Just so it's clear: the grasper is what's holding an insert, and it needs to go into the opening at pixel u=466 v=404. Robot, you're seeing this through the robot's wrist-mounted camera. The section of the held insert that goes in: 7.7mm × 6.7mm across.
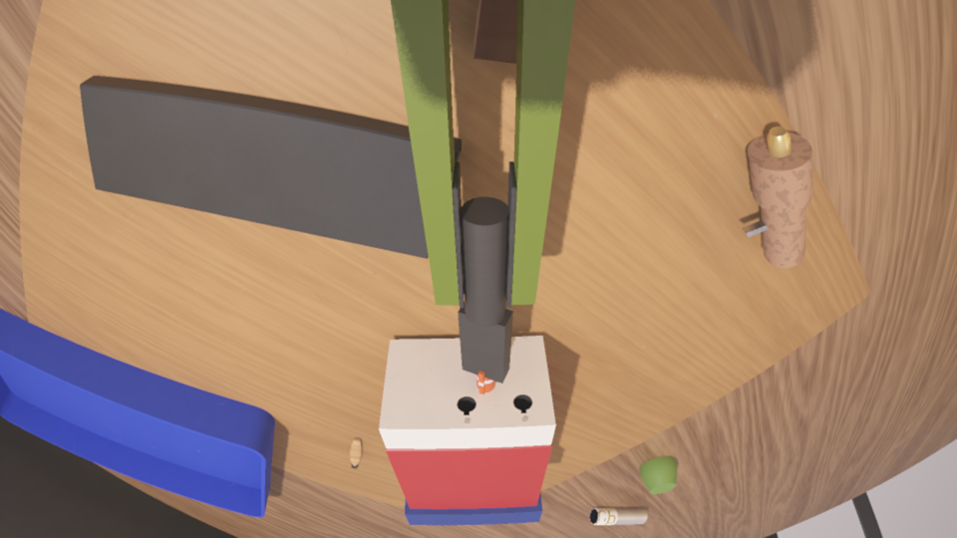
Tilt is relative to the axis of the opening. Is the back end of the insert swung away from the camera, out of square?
No
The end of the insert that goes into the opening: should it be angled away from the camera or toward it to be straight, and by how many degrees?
Toward the camera, 1.9°
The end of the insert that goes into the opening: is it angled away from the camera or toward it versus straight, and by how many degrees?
Away from the camera, 1.9°
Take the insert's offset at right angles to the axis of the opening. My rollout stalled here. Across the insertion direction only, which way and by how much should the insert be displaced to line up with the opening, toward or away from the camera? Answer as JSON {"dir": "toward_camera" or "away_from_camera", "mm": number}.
{"dir": "toward_camera", "mm": 7}
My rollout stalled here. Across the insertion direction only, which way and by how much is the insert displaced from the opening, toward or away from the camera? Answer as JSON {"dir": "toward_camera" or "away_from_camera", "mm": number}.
{"dir": "away_from_camera", "mm": 7}
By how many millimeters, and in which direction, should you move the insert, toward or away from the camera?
7 mm toward the camera
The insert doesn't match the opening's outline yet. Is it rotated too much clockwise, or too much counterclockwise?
It's rotated too much clockwise.
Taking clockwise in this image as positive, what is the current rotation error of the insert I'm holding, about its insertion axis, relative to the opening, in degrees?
+24.7°
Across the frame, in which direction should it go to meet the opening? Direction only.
left
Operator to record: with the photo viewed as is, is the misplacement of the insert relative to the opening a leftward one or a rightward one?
Rightward
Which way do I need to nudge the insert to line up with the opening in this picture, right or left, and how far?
Left, 7 mm
